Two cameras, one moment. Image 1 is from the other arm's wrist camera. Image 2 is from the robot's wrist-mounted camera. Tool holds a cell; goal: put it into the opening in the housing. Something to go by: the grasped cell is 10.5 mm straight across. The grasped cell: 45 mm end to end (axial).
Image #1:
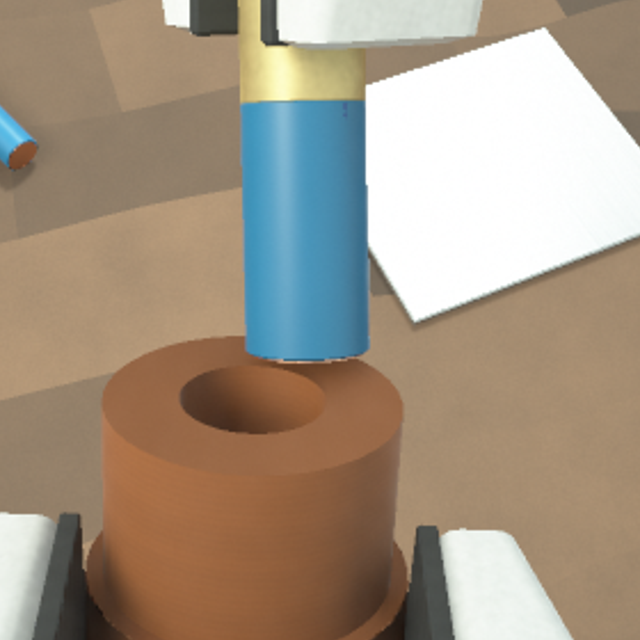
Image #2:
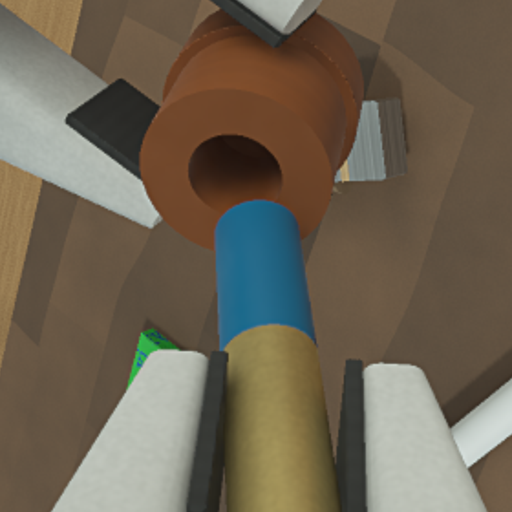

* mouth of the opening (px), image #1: (252, 398)
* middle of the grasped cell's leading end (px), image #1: (307, 352)
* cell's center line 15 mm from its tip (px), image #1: (304, 175)
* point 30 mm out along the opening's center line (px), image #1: (265, 26)
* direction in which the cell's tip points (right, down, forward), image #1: [0.02, 1.00, 0.06]
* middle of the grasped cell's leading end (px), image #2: (256, 231)
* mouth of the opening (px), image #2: (235, 176)
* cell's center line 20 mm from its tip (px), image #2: (268, 352)
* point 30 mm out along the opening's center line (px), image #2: (170, 340)
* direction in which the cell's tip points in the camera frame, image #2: [-0.11, -0.54, 0.84]
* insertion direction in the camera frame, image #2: [0.14, -0.46, 0.88]
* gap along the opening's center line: 0.0013 m
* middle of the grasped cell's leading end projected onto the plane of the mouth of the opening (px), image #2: (258, 225)
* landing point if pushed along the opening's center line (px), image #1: (307, 366)
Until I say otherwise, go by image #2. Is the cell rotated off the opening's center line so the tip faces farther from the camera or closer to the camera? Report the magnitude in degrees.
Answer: 0 deg
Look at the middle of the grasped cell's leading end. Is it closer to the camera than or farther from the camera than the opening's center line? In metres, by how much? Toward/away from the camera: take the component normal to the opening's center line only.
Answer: 0.0058 m farther
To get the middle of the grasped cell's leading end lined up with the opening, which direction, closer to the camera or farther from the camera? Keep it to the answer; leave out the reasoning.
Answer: closer
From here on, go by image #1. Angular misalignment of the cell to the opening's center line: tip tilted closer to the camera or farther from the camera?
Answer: closer
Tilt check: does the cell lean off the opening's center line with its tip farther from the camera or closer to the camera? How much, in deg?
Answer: 15 deg closer
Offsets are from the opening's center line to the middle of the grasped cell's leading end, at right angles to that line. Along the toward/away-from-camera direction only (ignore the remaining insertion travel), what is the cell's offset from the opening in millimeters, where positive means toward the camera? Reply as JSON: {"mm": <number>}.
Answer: {"mm": -6.2}
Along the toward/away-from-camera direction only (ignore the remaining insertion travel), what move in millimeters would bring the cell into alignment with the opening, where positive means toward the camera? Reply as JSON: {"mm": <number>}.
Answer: {"mm": 6.2}
